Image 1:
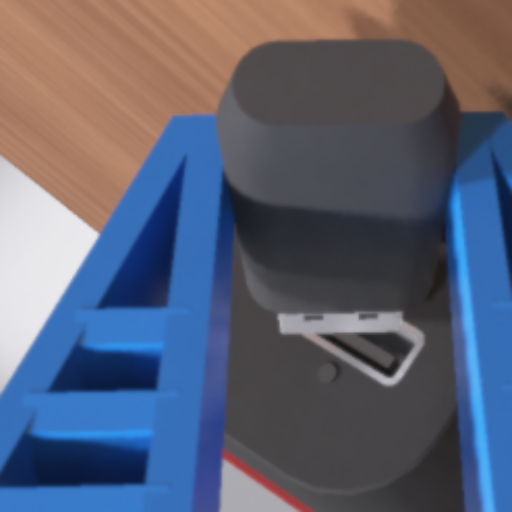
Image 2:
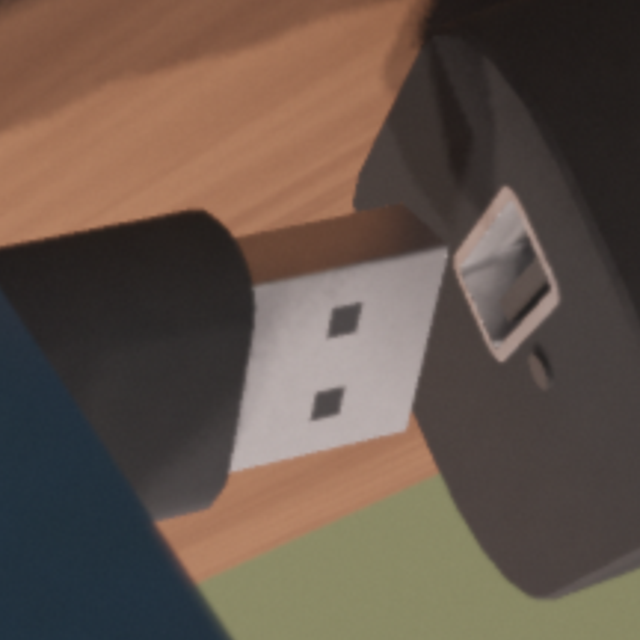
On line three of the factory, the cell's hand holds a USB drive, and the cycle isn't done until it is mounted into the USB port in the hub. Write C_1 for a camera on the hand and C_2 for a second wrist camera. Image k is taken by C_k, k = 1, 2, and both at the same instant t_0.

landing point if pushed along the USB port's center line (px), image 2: [505, 281]
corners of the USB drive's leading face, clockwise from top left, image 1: [281, 290], [399, 288], [401, 332], [280, 334]
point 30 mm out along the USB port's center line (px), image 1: [259, 197]
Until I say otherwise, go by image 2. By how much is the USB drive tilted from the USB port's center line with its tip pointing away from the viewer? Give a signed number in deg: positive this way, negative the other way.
17
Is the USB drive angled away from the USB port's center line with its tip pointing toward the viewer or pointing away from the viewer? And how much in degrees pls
17 degrees away
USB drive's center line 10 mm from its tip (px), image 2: [240, 354]
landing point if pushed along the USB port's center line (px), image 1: [356, 332]
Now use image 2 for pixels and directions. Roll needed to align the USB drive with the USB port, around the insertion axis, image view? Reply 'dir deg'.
cw 36
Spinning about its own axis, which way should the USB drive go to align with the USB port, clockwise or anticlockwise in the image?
It should go clockwise.
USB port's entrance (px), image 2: [503, 278]
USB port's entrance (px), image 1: [357, 331]
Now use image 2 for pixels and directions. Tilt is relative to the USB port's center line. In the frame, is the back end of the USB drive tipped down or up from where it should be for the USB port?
up
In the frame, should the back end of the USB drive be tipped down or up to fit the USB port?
down
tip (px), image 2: [406, 318]
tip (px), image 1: [340, 311]
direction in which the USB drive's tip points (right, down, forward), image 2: [0.94, -0.21, 0.28]
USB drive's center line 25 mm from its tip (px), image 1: [340, 226]
